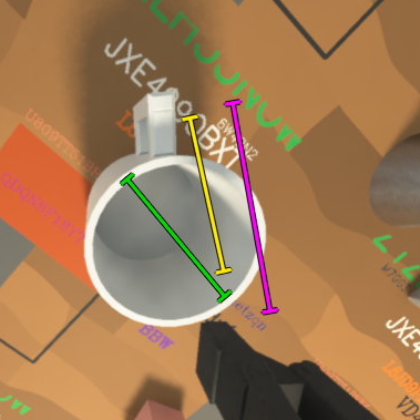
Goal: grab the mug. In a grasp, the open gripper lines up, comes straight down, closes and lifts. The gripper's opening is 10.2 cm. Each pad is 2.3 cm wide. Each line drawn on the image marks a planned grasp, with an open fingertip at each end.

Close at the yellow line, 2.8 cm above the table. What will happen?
It slips out as the fingers close.
